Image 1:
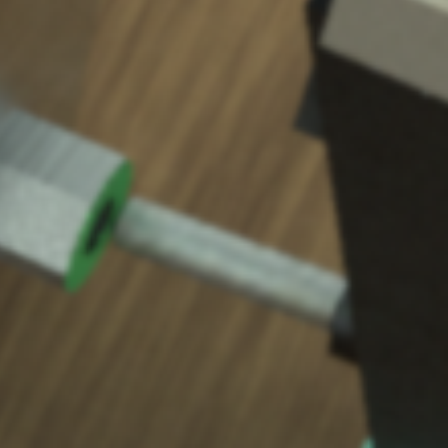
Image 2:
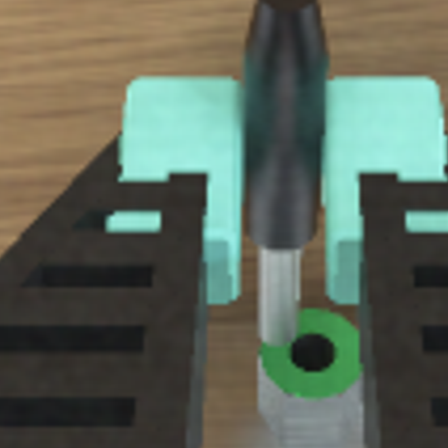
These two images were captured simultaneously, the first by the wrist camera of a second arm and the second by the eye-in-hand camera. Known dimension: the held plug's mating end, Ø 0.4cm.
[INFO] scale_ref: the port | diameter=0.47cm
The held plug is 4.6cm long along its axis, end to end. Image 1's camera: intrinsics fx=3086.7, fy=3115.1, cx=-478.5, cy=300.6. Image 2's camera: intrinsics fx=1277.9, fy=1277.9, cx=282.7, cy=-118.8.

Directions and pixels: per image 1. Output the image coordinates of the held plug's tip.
[118, 219]
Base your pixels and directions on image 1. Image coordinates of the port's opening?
[98, 226]
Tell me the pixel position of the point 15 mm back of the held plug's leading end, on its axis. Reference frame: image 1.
[309, 294]
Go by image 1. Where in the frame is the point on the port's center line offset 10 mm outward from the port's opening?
[225, 284]
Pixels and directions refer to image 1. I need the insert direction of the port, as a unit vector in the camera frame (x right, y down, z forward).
[-0.84, -0.42, 0.36]
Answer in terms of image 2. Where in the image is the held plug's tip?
[277, 331]
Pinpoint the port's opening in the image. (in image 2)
[312, 352]
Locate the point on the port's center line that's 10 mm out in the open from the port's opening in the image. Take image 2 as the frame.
[314, 285]
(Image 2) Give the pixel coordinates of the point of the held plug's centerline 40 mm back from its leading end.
[286, 49]
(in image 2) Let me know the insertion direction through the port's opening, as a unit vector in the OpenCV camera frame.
[0.00, 0.84, 0.54]
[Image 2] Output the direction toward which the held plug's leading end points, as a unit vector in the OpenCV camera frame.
[-0.02, 0.79, 0.62]
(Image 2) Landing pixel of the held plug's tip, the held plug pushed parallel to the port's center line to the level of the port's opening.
[277, 333]
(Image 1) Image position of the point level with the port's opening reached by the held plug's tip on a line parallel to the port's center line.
[115, 217]
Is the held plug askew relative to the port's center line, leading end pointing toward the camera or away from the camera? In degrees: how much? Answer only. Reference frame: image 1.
away, 4 degrees
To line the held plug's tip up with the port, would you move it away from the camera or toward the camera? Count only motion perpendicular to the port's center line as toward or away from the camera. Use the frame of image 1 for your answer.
toward
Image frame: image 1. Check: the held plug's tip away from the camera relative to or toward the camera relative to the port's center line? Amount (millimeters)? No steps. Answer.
away, 4.0 mm
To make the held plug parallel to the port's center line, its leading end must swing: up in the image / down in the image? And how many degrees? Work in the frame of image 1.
up, 3 degrees
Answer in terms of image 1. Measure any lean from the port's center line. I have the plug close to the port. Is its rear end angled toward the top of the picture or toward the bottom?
Top
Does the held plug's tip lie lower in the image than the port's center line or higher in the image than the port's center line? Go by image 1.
higher
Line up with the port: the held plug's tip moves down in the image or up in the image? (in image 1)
down
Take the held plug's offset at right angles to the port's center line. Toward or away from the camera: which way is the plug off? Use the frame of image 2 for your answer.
Away from the camera
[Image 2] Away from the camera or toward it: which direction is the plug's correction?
Toward the camera.
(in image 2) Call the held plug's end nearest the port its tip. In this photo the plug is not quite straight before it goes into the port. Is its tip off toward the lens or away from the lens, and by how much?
Away from the lens, 5°
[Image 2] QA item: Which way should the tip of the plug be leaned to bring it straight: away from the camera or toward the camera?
The tip should be leaned 5° toward the camera.
